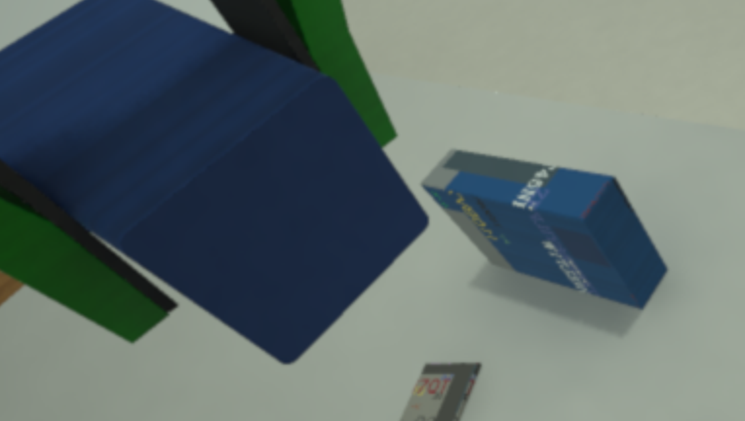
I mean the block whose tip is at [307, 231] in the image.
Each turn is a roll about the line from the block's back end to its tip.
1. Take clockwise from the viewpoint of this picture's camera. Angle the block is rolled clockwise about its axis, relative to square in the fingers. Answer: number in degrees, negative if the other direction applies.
-4
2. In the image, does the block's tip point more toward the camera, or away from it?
toward
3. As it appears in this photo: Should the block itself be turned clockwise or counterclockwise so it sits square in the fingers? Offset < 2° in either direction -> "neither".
clockwise
